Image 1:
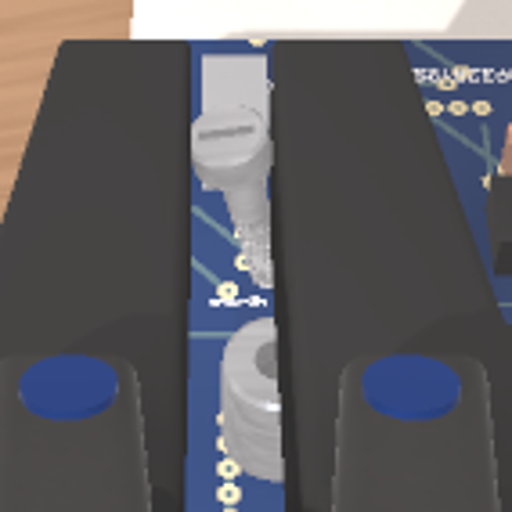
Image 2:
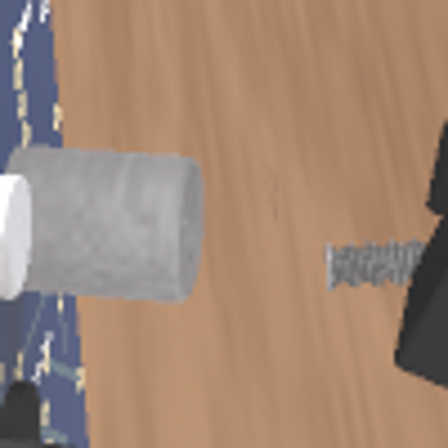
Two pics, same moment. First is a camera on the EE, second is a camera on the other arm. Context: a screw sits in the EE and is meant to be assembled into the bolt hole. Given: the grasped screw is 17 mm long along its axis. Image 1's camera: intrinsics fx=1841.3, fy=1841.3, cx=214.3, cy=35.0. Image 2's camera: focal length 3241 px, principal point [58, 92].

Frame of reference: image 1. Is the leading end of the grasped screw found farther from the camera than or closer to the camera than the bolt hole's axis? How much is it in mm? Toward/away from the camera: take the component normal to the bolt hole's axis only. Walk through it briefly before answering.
Image 1: tip at [270, 272], bolt hole at [278, 359]
Image 2: tip at [326, 267], bolt hole at [191, 230]
Let g be the gap along the axis, d the offset away from image 1's camera, and s the offset to the right in image 1
s ≈ -0.9 mm
In image 1 it looks 6.4 mm out along the axis: 0.55 g + 0.83 d = 6.4
In image 2 it looks 8.1 mm out along the axis: 0.98 g + 0.1 d - 0.14 s = 8.1
Solving: g = 7.9 mm, d = 2.5 mm
So: farther, 2.5 mm
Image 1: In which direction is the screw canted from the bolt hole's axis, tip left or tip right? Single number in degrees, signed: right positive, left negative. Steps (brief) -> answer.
Tip at [270, 272]
10 mm back along its center line: [244, 191]
If it were straight, that would be at [273, 188]
The difference has a component of 28.8 px left
At about 14.03 px/mm, that's 28.8 / 14.03 = 2.1 mm
Its tail end leans asin(2.1 / 10) = 12° that way, so its tip points right
So: 12
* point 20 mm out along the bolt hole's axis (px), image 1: [285, 198]
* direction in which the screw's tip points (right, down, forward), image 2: [-1.00, 0.06, 0.05]
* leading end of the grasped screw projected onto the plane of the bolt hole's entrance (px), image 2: [196, 257]
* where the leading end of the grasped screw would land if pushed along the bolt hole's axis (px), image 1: [268, 331]
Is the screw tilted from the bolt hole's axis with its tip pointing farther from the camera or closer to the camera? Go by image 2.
closer
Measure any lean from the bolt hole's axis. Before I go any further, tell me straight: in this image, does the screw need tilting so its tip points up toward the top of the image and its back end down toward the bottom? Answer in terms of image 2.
Yes
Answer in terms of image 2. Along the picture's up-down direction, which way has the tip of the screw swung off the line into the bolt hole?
Downward
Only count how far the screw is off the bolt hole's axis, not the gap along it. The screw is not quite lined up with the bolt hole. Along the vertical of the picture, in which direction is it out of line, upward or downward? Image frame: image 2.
Downward
